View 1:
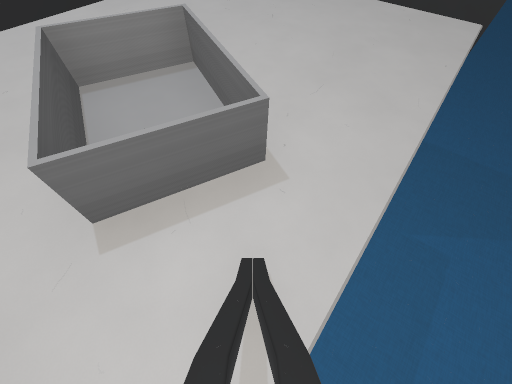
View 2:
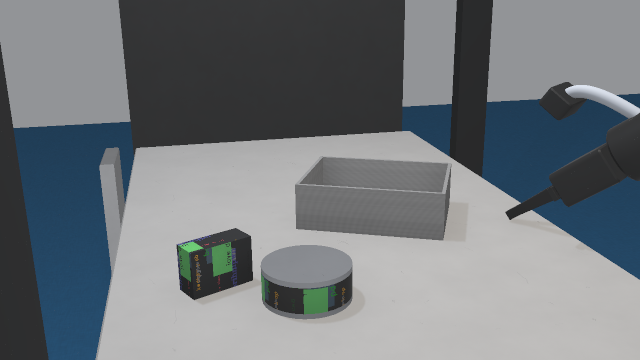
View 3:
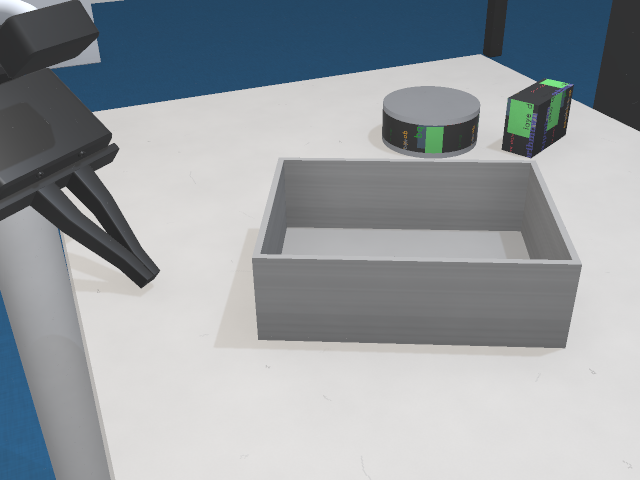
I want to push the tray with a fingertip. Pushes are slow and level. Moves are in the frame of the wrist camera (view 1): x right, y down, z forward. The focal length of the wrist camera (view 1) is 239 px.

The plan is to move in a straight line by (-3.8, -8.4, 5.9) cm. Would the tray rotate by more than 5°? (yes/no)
yes
